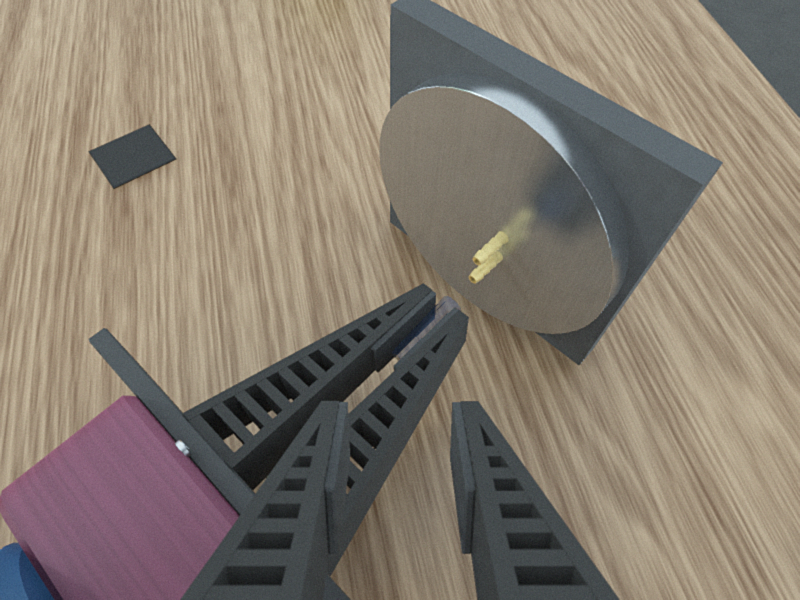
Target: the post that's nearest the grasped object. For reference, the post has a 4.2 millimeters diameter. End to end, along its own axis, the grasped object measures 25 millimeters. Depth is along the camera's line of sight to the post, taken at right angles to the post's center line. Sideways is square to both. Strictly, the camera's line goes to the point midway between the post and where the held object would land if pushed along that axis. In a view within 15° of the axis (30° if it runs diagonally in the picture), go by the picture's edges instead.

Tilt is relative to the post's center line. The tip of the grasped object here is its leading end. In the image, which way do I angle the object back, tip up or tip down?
Tip down

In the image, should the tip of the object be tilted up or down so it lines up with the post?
down

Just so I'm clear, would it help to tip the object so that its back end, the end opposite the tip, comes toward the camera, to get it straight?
Yes

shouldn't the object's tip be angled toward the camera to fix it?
no

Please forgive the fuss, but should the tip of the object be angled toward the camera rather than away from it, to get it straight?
No

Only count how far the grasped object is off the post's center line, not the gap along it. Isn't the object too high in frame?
No

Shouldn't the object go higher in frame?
Yes
